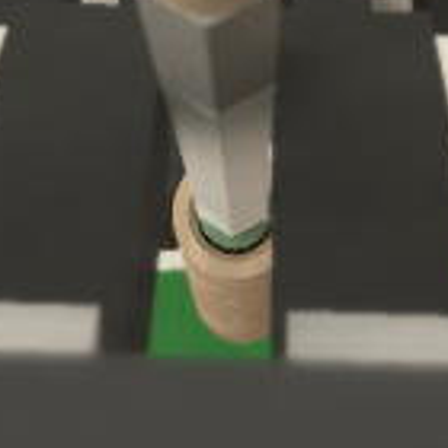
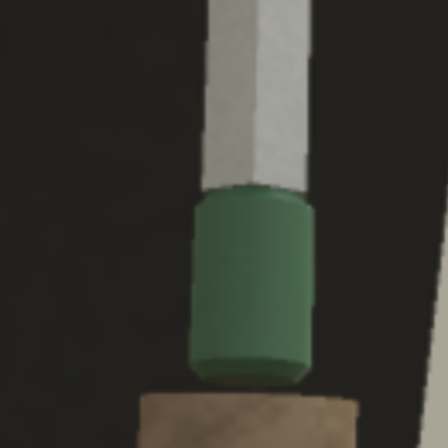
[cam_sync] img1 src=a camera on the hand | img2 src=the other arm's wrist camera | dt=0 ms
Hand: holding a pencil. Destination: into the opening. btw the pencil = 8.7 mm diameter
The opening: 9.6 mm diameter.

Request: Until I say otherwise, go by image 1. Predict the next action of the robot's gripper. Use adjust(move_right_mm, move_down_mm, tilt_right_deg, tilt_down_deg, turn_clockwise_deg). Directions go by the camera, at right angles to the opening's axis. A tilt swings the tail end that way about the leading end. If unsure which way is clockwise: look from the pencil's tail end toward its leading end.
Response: adjust(0.0, -0.2, 0, -4, 0)

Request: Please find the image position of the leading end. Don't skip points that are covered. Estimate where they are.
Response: (234, 211)

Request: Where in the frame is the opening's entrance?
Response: (235, 212)

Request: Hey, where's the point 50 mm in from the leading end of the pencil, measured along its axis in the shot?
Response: (228, 144)

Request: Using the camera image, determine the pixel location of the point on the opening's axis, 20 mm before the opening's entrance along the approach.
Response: (231, 175)

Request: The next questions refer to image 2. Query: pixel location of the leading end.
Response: (249, 380)

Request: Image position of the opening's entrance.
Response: (248, 399)

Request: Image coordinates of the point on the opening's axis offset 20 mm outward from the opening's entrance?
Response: (258, 124)

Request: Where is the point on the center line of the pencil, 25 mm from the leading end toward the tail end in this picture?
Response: (258, 50)

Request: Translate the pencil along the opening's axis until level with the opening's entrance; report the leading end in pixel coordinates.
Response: (249, 399)

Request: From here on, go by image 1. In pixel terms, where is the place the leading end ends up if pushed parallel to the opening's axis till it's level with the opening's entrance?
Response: (235, 213)
